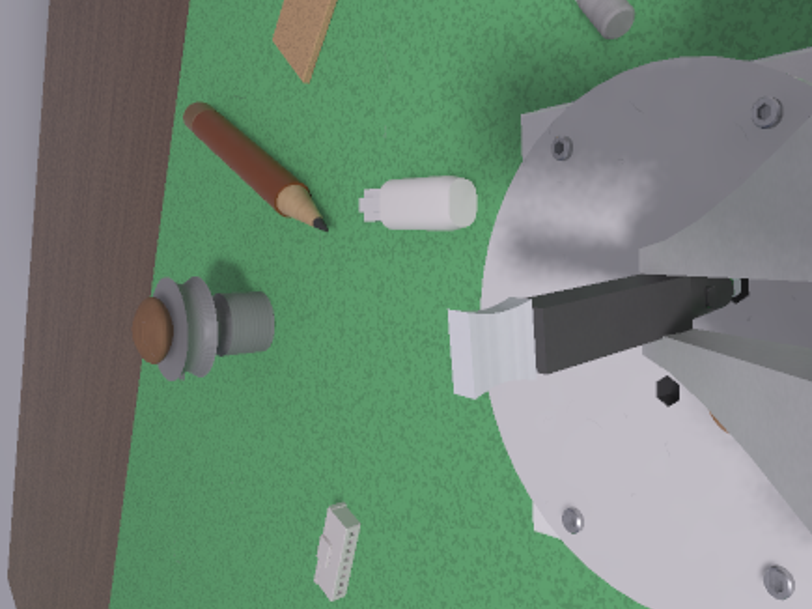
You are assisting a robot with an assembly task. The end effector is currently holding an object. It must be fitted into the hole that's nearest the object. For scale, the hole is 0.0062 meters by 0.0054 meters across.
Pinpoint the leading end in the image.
(732, 284)

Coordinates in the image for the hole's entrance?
(735, 286)

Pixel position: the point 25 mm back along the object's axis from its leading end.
(645, 306)

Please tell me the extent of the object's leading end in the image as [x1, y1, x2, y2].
[724, 274, 740, 294]

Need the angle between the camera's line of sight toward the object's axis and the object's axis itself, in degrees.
34

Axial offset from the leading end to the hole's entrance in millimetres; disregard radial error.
7 mm

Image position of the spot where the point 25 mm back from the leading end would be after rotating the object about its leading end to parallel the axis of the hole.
(650, 291)

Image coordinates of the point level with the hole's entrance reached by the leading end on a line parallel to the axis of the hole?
(751, 282)

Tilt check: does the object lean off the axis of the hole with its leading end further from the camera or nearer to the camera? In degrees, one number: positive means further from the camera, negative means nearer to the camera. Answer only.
-3

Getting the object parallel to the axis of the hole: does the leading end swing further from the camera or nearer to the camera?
Further

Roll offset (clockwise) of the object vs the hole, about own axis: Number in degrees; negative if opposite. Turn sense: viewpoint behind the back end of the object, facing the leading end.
4

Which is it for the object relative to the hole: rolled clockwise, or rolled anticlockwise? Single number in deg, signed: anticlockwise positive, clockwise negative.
-4

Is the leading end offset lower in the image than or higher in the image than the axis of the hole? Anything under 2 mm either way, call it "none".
none

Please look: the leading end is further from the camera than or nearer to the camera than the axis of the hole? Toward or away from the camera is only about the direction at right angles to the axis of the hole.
Nearer

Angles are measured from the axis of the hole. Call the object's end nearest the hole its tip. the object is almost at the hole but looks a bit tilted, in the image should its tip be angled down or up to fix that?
its tip should be angled down.

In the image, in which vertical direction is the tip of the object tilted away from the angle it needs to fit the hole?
Up
